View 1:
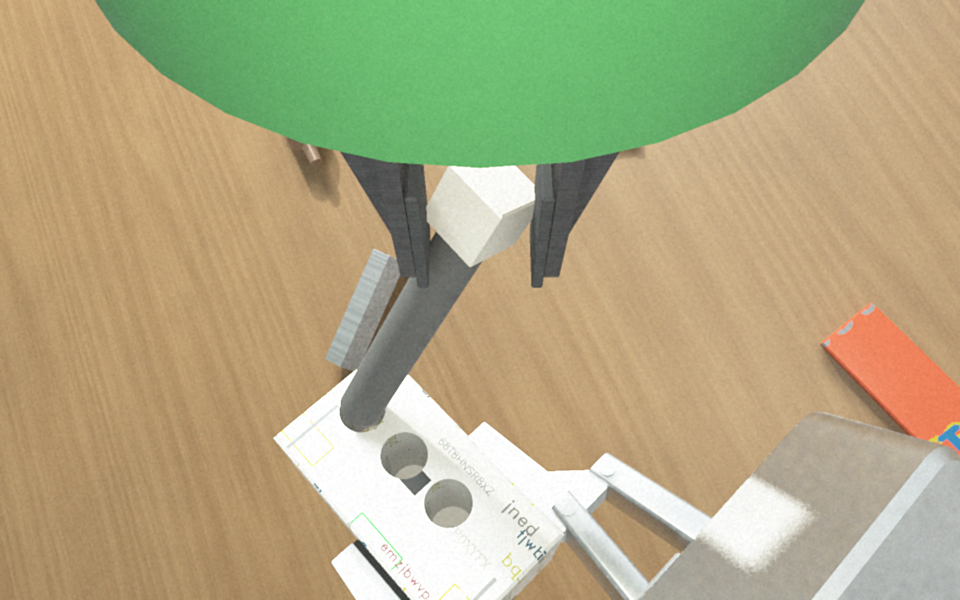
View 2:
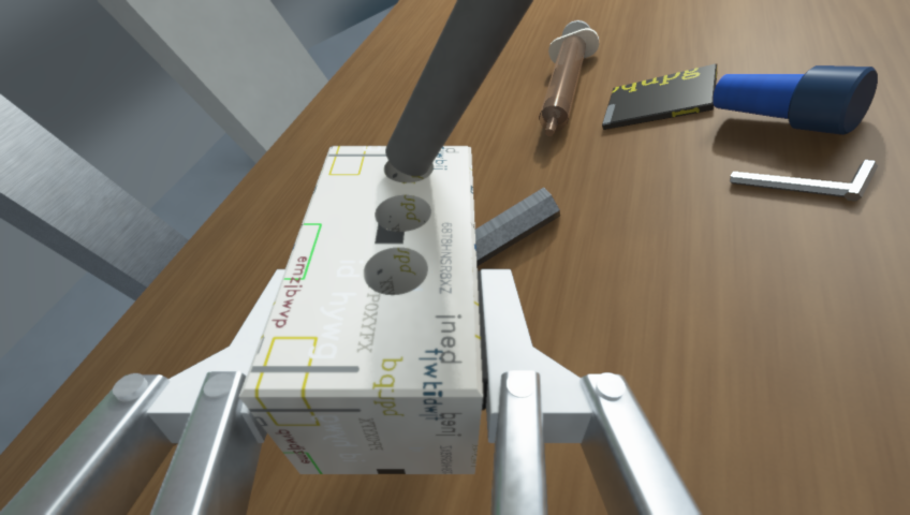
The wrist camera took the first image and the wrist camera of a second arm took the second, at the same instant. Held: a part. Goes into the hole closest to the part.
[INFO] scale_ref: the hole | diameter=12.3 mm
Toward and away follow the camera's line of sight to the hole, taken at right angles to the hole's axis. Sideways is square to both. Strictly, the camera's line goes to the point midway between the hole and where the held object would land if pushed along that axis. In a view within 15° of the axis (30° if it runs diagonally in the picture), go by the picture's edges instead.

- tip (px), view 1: [360, 406]
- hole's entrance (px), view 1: [362, 410]
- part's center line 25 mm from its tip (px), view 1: [393, 352]
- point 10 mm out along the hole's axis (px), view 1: [356, 396]
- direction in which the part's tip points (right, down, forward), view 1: [-0.42, 0.60, 0.68]
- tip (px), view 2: [407, 157]
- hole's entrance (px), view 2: [408, 167]
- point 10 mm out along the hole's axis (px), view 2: [405, 130]
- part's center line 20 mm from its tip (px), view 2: [444, 91]
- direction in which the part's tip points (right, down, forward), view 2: [-0.46, 0.52, 0.73]
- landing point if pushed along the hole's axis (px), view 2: [408, 167]
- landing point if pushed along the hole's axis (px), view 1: [362, 410]
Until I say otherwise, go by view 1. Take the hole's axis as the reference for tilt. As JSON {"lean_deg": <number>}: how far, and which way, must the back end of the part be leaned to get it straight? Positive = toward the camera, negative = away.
{"lean_deg": 2.0}
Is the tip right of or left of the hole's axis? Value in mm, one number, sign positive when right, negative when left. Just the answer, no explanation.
0.0
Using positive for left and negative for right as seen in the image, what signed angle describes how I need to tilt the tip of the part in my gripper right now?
-28.2°
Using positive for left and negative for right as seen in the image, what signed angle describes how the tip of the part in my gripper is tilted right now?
28.2°
